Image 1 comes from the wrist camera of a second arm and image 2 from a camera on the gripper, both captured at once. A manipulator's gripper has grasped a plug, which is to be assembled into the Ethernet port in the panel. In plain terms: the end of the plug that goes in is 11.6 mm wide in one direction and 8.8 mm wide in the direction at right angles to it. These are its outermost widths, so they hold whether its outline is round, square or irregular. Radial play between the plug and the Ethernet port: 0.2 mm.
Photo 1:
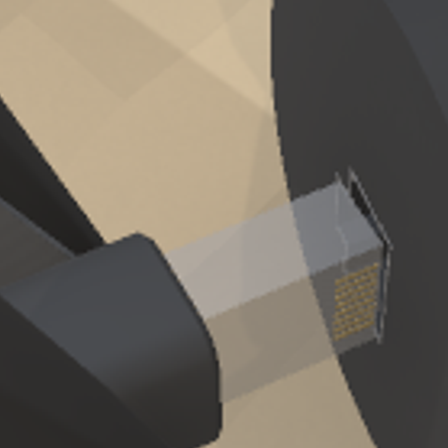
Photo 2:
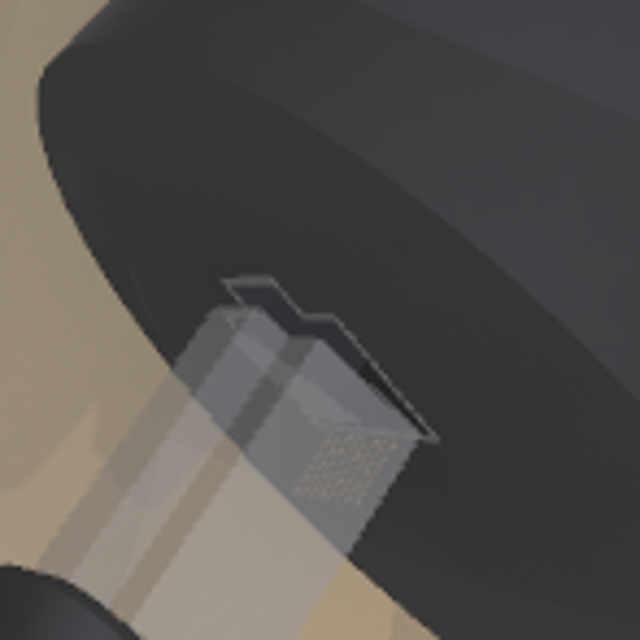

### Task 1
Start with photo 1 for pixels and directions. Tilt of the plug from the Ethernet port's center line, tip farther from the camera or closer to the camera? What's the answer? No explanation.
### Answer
farther
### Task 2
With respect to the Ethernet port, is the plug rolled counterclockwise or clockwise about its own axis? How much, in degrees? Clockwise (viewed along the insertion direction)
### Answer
1° counterclockwise
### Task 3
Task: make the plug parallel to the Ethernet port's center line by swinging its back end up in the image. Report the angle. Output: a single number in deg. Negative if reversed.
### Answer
5
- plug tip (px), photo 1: [360, 260]
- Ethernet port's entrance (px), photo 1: [366, 258]
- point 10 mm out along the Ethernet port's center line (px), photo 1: [243, 297]
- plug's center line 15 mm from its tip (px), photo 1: [183, 335]
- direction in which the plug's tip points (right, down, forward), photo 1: [0.89, -0.40, 0.23]
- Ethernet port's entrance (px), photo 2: [325, 373]
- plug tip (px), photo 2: [318, 380]
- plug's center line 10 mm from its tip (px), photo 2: [198, 565]
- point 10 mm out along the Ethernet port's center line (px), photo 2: [189, 539]
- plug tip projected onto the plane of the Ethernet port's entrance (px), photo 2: [325, 373]
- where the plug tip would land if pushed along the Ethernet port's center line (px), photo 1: [366, 258]
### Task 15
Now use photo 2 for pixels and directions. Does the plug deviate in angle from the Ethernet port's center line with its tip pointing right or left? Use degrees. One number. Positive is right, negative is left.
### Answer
-6
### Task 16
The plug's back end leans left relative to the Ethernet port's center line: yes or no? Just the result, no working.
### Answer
no
